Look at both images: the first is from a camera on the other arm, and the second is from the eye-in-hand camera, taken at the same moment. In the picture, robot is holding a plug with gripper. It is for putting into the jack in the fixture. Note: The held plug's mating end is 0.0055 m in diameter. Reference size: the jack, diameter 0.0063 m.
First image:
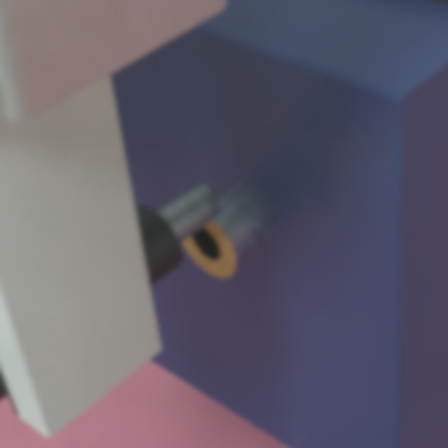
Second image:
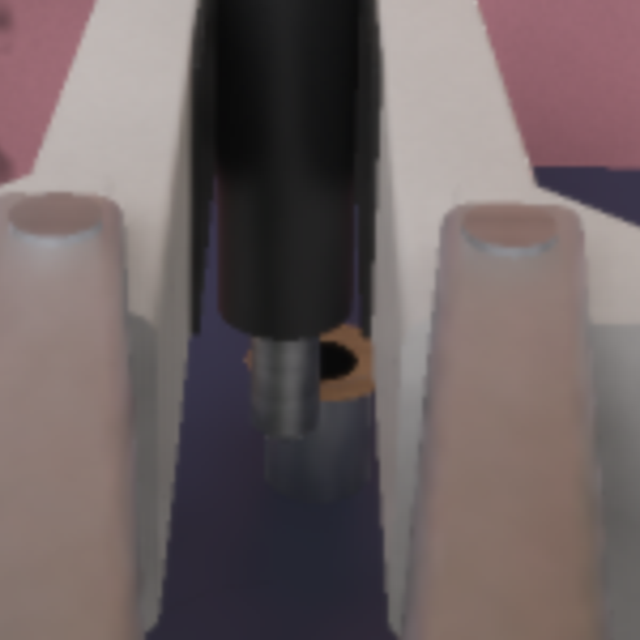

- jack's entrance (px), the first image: (206, 243)
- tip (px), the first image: (210, 197)
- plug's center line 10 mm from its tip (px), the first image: (160, 233)
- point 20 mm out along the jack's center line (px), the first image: (106, 316)
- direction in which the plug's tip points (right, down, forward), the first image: [0.65, -0.56, 0.52]
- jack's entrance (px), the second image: (320, 360)
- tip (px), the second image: (284, 426)
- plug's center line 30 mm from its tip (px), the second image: (286, 76)
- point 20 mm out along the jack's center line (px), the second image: (326, 142)
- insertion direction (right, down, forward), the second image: [-0.01, 0.92, 0.40]
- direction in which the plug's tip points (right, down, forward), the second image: [0.00, 0.92, 0.40]
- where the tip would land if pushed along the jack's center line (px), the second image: (284, 428)
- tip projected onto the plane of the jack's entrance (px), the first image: (211, 196)
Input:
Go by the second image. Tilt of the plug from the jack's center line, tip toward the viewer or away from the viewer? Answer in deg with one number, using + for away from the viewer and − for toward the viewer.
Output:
0
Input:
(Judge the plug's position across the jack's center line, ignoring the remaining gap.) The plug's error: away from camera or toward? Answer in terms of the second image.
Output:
Toward the camera.
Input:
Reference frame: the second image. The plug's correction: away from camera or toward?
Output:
Away from the camera.
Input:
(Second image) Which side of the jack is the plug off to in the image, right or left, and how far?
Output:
Left, 2.7 mm
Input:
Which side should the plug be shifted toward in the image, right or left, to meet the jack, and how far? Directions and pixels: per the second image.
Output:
Right, 2.7 mm
